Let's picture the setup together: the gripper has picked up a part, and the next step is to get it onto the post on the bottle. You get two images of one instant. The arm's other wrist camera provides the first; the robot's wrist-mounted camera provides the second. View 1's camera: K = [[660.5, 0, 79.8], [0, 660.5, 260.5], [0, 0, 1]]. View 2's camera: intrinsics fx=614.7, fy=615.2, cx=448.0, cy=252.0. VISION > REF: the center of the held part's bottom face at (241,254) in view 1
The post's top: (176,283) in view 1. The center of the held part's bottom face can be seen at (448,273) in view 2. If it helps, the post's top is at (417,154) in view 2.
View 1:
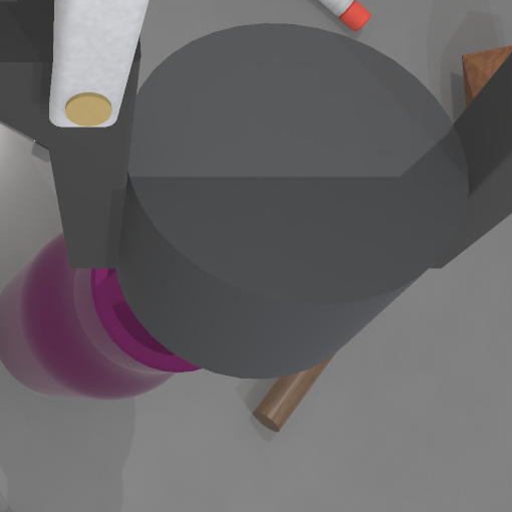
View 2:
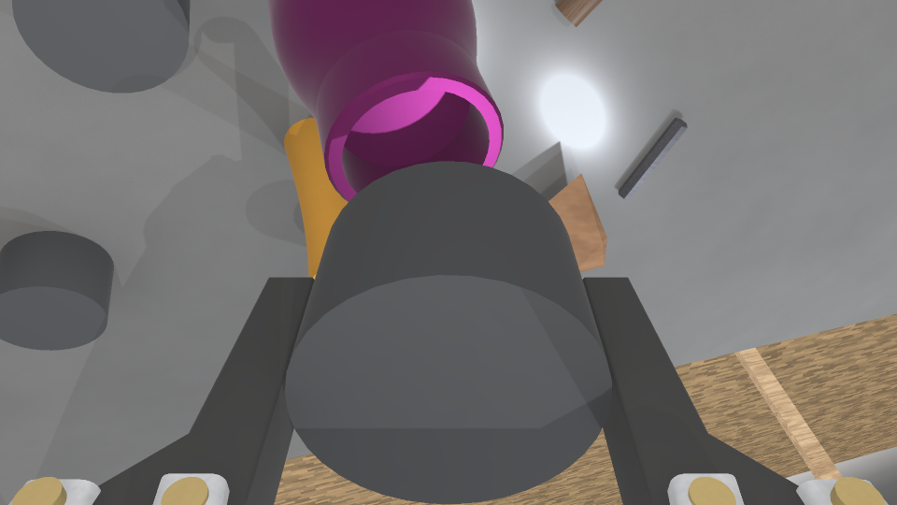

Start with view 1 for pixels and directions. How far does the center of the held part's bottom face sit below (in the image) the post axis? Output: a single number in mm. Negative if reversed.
-0.7

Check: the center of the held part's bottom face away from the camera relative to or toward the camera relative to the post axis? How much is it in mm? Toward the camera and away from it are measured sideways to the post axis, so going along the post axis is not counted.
1.5 mm toward

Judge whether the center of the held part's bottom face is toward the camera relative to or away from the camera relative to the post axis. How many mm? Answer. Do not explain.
1.5 mm toward

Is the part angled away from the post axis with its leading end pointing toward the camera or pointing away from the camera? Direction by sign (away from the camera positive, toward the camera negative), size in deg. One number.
8

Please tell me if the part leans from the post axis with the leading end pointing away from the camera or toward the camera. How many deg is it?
8° away

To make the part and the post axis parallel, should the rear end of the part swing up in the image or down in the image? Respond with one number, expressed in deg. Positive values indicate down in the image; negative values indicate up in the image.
20

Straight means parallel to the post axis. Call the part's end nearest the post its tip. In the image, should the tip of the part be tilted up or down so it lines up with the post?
up

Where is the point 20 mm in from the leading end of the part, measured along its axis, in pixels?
(272,192)

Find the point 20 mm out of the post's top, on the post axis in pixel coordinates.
(217,267)

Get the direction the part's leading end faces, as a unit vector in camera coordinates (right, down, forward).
[0.00, 0.44, 0.90]

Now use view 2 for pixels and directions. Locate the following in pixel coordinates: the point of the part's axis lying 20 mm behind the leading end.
(448,352)

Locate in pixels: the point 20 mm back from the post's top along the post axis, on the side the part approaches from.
(440,221)

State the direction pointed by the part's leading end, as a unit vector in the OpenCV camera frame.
[0.00, -0.56, 0.83]

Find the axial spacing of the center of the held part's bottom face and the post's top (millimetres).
32.7

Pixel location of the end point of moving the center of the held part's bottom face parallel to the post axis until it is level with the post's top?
(409,155)

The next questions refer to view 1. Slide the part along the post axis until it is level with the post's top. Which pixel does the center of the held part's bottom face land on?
(169,282)
